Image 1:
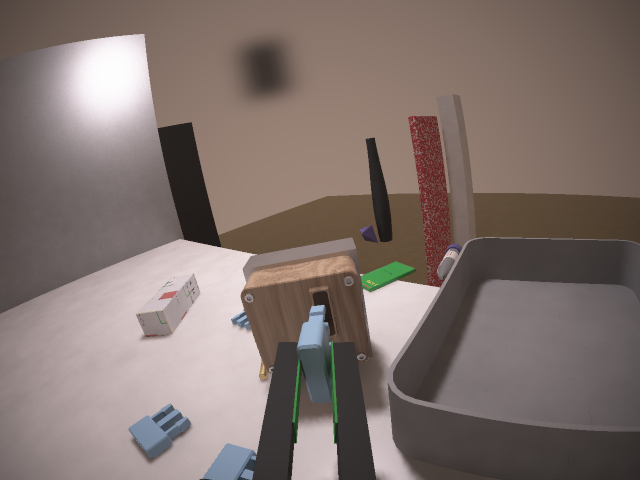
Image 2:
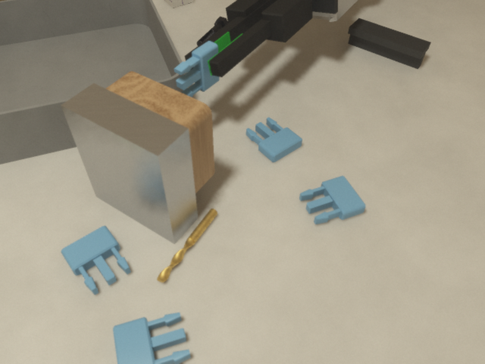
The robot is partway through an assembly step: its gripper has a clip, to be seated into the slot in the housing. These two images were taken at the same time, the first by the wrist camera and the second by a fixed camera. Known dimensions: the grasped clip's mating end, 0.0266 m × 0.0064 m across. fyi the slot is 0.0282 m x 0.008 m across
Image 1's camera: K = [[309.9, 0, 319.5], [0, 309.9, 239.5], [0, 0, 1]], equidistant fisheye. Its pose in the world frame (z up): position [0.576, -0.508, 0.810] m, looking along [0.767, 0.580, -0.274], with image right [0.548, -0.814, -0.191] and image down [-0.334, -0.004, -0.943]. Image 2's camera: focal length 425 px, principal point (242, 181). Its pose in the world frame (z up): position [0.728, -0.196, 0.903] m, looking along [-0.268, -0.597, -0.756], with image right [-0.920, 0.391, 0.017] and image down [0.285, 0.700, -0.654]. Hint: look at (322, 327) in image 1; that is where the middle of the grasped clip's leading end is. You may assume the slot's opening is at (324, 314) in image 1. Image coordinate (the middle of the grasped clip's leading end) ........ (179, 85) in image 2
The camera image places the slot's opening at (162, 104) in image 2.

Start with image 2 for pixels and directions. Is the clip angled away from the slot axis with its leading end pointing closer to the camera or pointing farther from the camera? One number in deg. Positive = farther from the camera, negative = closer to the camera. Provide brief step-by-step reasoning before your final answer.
Leading end at (179, 85)
20 mm back along its center line: (199, 71)
If it were straight, that would be at (197, 70)
The difference has a component of 1.0 px closer to the camera
At about 0.93 px/mm, that's 1.0 / 0.93 = 1.1 mm
Its rear end leans asin(1.1 / 20) = 3° that way, so its leading end points farther from the camera
Final answer: +3
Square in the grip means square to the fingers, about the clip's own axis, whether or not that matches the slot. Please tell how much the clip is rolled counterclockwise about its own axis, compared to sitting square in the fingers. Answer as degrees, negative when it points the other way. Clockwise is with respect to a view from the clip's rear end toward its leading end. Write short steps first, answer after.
Across its leading end, its midline runs from (177, 70) to (181, 99)
Square in the fingers, that would run from (175, 69) to (183, 100)
So it's rolled about 10° counterclockwise
Final answer: +10
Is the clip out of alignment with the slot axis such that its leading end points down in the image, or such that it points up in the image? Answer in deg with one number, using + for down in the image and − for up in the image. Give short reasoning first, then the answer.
Leading end at (179, 85)
20 mm back along its center line: (199, 71)
If it were straight, that would be at (197, 70)
The difference has a component of 1.6 px down in the image
At about 1.5 px/mm, that's 1.6 / 1.5 = 1.1 mm
Its rear end leans asin(1.1 / 20) = 3° that way, so its leading end points up in the image
Final answer: -3
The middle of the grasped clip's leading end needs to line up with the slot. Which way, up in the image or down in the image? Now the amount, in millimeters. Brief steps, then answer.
Leading end at (179, 85), slot at (162, 104)
Gap along the axis ≈ 18.2 mm
Pushed straight in, it lands at (161, 99)
Its miss has a component of 3.8 px up in the image
Scale that way ≈ 1.61 px/mm
Offset = 3.8 / 1.61 = 2.4 mm
Final answer: Down, 2.4 mm
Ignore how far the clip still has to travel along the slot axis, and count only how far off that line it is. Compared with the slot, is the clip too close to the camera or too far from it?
Too close
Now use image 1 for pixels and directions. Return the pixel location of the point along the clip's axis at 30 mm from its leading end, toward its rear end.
(317, 367)
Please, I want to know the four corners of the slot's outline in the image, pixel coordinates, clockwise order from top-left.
(311, 293), (326, 290), (336, 334), (321, 337)
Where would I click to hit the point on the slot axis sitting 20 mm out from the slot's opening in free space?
(324, 335)
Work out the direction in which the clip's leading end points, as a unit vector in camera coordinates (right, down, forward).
[0.08, -0.29, 0.95]
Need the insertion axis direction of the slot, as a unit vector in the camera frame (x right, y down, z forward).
[0.00, -0.28, 0.96]
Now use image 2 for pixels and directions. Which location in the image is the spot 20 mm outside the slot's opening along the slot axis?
(181, 88)
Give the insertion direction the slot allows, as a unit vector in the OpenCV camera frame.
[-0.55, 0.63, -0.55]
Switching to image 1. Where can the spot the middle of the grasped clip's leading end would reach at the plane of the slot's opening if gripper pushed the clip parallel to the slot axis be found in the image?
(322, 308)
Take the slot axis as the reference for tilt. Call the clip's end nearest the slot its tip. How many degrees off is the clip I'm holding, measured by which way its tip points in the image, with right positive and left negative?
4°
